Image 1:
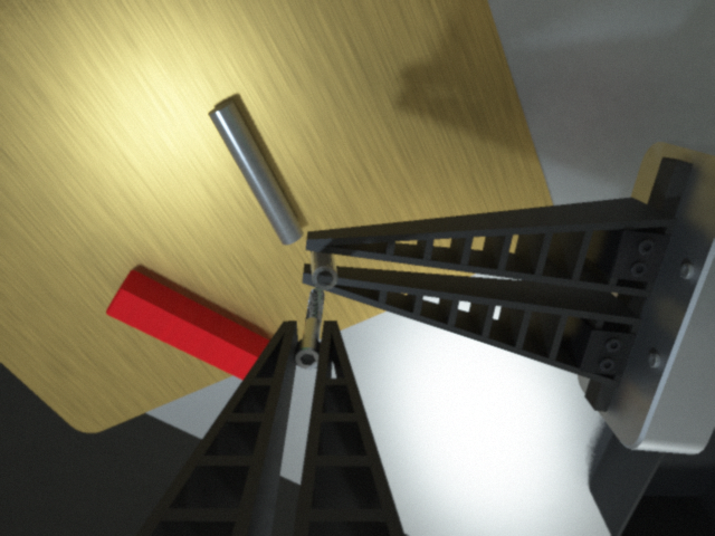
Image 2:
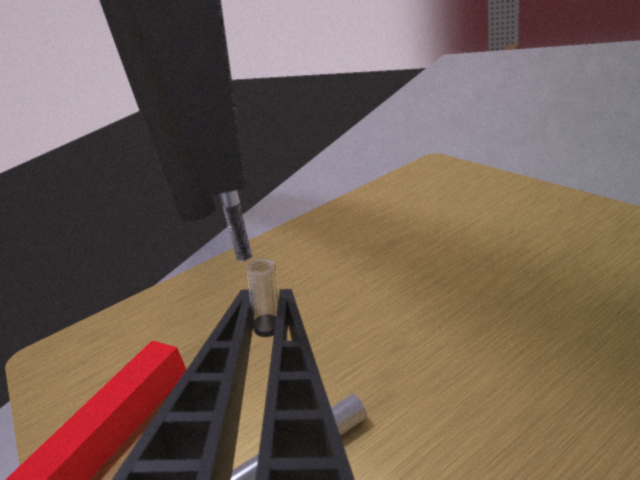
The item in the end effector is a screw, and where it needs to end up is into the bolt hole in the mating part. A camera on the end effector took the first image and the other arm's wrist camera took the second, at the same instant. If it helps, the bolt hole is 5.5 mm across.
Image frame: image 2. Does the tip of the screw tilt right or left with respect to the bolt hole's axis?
Right

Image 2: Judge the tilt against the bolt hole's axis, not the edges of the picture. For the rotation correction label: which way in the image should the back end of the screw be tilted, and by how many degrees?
Right, 7.0°

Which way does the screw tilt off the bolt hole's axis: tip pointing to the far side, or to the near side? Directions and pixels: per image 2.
Near side

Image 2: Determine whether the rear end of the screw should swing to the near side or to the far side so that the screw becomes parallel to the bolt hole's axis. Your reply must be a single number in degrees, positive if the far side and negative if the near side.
-6.6

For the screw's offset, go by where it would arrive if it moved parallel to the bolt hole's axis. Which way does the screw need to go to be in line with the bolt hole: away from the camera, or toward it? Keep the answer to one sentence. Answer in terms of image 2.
It needs to go toward the camera.

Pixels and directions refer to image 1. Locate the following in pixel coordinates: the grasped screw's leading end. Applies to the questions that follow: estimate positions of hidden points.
(317, 293)

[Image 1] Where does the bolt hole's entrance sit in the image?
(324, 278)

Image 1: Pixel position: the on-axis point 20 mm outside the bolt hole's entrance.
(327, 304)

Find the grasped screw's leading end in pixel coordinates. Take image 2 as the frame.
(244, 257)

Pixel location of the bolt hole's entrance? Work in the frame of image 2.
(261, 265)

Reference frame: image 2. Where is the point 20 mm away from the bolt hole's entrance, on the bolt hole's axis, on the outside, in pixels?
(255, 205)

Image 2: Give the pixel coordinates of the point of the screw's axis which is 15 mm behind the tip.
(232, 211)

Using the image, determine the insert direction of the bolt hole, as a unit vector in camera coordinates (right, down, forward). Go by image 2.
[0.01, 0.85, 0.52]

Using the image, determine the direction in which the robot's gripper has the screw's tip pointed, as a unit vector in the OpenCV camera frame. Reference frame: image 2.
[0.15, 0.89, 0.44]

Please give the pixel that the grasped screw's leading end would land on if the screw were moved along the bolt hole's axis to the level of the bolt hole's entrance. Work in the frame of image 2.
(245, 262)

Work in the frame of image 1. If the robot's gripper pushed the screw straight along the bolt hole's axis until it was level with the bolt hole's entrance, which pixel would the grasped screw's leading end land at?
(317, 291)
